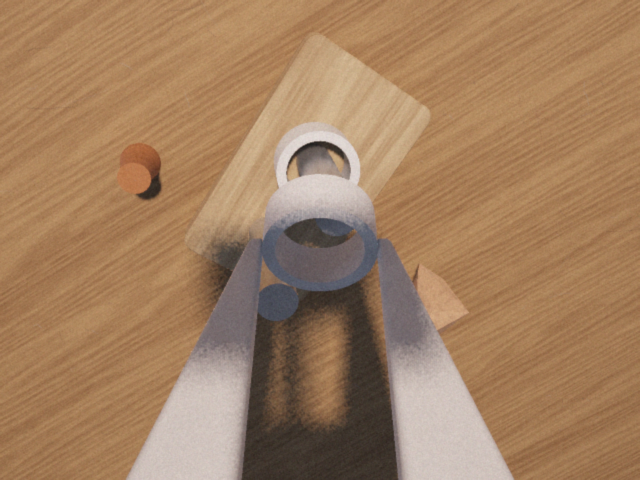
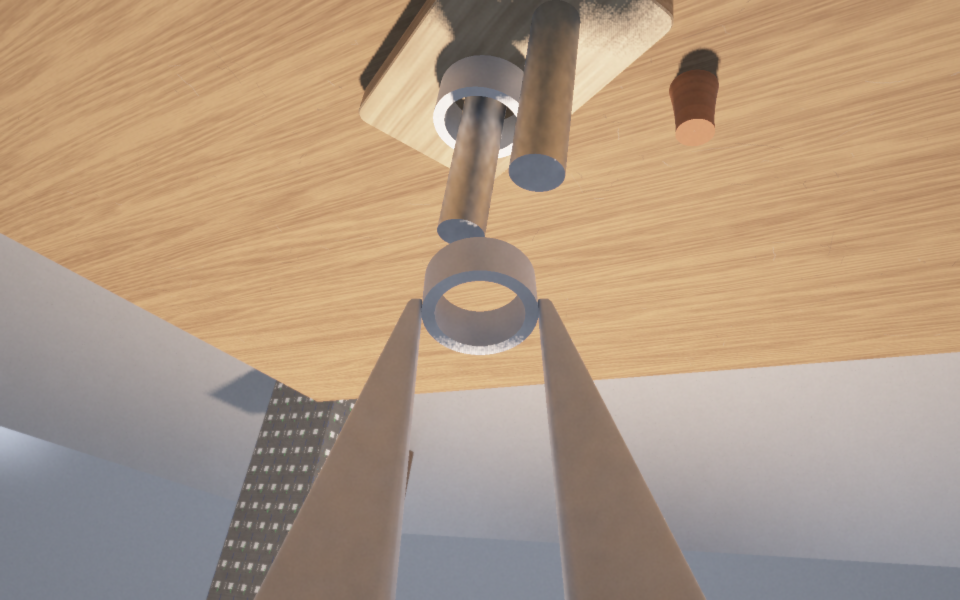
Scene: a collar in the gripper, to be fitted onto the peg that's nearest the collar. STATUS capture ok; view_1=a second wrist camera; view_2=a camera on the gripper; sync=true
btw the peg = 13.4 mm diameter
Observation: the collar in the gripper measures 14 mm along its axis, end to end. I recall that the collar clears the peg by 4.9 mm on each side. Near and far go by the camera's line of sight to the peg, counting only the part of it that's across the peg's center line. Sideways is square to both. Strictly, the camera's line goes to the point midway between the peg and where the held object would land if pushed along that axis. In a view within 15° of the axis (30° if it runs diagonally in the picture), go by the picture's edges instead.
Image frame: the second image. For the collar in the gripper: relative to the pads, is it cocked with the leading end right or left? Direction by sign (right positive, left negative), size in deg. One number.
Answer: 0
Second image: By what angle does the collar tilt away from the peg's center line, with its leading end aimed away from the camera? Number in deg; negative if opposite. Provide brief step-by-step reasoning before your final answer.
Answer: If it were straight, the collar would be seen about 60° from end-on
It's seen about 41° from end-on
Its rear end leans 60 - 41 = 19° closer to the camera, so its leading end points farther from the camera
Answer: 19
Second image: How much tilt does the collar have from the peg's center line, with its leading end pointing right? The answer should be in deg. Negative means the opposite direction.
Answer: -6
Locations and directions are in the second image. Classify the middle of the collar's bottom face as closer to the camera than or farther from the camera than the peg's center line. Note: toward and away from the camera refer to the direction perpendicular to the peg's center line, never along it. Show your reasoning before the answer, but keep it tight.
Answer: The second image: leading end at x=480, y=280, peg at x=460, y=233
The first image: leading end at x=319, y=217, peg at x=337, y=215
Let g be the gap along the axis, d the offset away from the second image's camera, and s the offset to the right in the second image
s ≈ 7.4 mm
In the second image it looks 11.5 mm out along the axis: 0.83 g + 0.56 d - 0.01 s = 11.5
In the first image it looks -1.5 mm out along the axis: 0.41 g - 0.8 d - 0.44 s = -1.5
Solving: g = 11.5 mm, d = 3.7 mm
Answer: farther
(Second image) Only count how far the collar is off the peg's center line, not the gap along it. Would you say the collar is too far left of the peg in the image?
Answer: No
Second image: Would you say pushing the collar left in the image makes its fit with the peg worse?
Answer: No
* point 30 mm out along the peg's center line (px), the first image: x=357, y=259
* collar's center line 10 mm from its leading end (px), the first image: x=319, y=242
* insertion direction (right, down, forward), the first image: [-0.14, -0.41, 0.90]
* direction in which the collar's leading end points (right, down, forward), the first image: [0.00, -0.68, 0.73]
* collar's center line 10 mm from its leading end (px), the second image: x=480, y=305
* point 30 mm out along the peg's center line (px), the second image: x=442, y=329
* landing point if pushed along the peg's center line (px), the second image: x=485, y=245
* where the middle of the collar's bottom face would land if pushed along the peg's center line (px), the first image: x=314, y=202
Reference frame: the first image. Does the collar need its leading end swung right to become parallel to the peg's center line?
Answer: no
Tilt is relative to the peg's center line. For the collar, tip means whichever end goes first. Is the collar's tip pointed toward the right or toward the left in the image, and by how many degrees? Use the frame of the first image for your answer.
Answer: Toward the right, 14°
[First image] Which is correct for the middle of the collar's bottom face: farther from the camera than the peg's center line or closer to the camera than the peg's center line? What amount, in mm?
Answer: 6.7 mm closer
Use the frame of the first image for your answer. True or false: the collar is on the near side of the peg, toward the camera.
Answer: True
